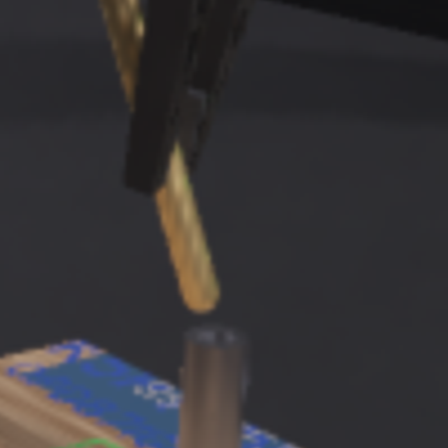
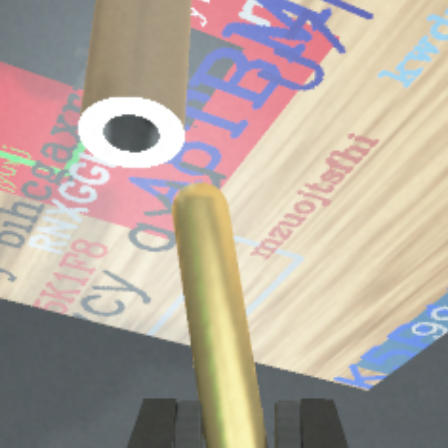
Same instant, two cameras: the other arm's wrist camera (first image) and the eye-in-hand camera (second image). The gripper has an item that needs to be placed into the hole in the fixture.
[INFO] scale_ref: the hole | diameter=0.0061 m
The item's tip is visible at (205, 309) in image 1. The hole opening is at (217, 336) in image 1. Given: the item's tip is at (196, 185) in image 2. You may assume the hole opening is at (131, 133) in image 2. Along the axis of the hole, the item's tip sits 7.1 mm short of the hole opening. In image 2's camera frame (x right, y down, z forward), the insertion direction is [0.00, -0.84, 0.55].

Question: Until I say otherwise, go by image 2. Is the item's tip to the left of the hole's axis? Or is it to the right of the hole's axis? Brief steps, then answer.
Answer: Leading end at (196, 185), hole at (131, 133)
Gap along the axis ≈ 7.1 mm
Pushed straight in, it lands at (198, 132)
Its miss has a component of 67.1 px to the right
Scale that way ≈ 9.42 px/mm
Offset = 67.1 / 9.42 = 7.1 mm
Answer: Right

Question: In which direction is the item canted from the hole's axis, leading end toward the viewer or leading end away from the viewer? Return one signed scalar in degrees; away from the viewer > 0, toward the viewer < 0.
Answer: -15

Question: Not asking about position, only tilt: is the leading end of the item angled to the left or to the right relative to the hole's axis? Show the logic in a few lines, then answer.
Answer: Leading end at (196, 185)
20 mm back along its center line: (225, 374)
If it were straight, that would be at (188, 356)
The difference has a component of 41.2 px to the right
At about 10.6 px/mm, that's 41.2 / 10.6 = 3.9 mm
Its back end leans asin(3.9 / 20) = 11° that way, so its leading end points to the left
Answer: Left
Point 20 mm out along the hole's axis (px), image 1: (225, 223)
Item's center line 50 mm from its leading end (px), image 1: (124, 18)
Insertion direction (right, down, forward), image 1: [-0.04, 0.92, 0.38]
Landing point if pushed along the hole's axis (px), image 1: (202, 349)
